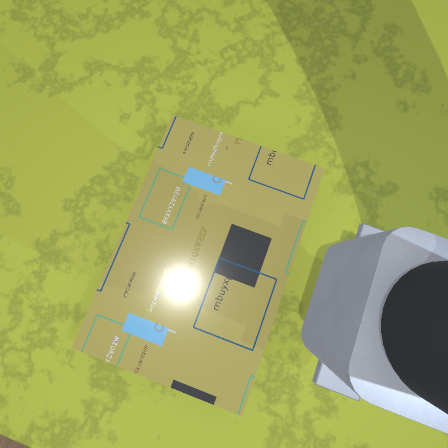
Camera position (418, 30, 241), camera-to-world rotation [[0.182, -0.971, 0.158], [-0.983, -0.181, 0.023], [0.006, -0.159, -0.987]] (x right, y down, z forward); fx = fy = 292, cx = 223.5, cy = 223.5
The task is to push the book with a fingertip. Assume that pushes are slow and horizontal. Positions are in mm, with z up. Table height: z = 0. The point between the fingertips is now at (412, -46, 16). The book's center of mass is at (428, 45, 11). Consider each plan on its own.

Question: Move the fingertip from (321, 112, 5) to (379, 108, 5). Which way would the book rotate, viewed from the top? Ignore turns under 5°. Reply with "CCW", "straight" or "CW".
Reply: CW

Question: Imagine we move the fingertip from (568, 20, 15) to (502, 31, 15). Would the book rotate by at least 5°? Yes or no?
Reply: No

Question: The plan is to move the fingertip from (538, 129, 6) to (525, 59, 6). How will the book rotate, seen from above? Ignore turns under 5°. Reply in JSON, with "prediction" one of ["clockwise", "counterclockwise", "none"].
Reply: {"prediction": "clockwise"}

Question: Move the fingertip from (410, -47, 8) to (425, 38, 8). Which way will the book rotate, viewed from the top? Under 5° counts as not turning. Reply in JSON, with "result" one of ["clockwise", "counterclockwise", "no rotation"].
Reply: {"result": "no rotation"}

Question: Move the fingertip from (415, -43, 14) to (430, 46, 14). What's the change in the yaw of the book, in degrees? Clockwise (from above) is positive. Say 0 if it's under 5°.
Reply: 0

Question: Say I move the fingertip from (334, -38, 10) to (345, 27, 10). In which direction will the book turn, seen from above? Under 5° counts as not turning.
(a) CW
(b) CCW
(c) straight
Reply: a

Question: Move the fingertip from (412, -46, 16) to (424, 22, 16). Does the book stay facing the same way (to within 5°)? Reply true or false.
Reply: true

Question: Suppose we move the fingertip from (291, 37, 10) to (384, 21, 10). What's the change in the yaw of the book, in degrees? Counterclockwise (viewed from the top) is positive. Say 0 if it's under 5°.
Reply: 12

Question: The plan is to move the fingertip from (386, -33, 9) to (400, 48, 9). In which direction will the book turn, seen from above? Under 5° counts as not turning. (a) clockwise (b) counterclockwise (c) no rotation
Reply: a
